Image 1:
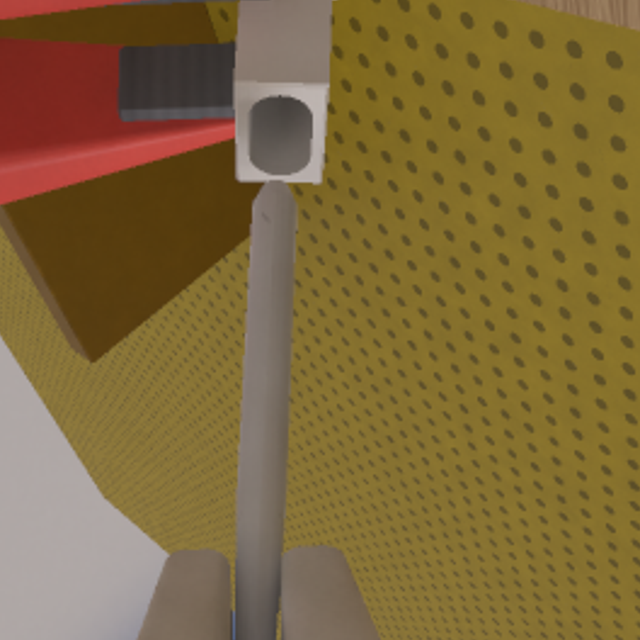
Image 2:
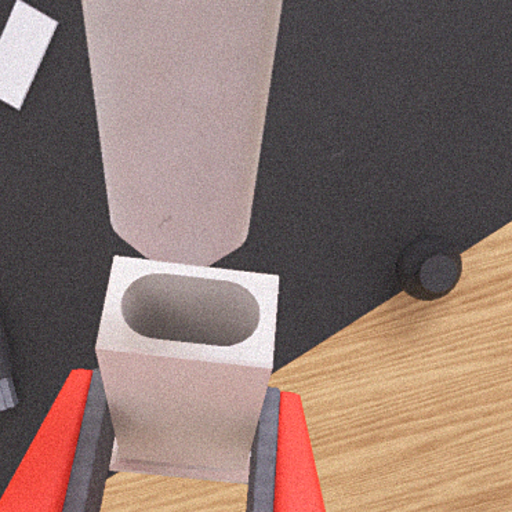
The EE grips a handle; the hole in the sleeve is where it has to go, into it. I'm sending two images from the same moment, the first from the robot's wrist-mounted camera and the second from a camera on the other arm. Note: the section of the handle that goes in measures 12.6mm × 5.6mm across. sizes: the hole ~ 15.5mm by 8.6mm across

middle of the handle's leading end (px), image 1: [275, 198]
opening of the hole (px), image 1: [280, 137]
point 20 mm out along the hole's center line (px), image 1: [273, 262]
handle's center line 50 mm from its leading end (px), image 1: [259, 561]
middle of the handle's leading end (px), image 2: [179, 249]
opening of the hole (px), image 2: [191, 308]
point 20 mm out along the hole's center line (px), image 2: [194, 187]
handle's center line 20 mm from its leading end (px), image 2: [181, 81]
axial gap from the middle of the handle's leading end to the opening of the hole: 11.0 mm
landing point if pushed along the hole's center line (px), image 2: [179, 308]
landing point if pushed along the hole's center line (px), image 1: [279, 130]
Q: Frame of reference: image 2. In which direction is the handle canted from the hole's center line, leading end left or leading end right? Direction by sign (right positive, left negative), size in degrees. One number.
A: -0.3
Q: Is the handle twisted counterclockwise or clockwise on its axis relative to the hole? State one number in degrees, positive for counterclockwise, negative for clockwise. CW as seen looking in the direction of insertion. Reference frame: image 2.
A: 0.0
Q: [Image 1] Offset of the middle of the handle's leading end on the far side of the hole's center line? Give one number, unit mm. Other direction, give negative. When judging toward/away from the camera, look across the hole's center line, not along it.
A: -1.2
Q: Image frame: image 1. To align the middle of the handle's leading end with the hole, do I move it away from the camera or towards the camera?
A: away
